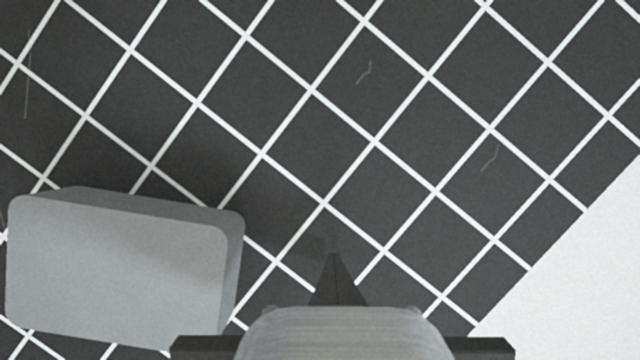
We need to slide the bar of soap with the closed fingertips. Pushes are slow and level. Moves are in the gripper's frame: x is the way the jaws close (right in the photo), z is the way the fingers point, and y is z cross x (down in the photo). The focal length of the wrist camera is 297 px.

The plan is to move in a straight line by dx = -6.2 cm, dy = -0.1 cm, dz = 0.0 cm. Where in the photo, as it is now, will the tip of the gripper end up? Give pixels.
[201, 261]

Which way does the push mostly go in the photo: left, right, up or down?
left

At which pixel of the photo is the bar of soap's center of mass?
[134, 265]

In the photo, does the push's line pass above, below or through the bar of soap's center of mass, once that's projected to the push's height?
Through it

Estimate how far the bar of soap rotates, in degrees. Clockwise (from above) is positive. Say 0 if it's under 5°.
0
